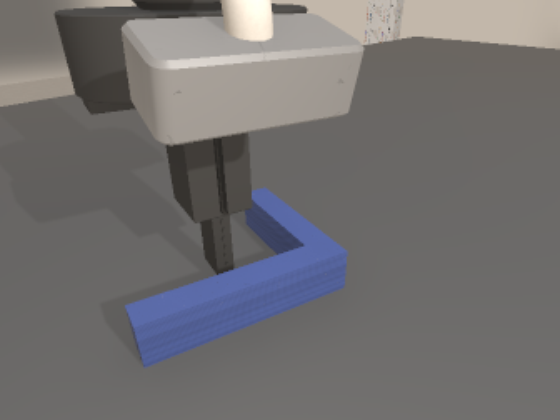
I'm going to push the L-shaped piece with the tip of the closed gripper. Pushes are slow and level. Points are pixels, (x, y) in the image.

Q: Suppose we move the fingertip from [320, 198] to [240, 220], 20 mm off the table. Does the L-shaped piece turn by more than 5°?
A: Yes.

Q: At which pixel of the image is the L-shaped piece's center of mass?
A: [264, 264]

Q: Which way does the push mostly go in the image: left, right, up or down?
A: left
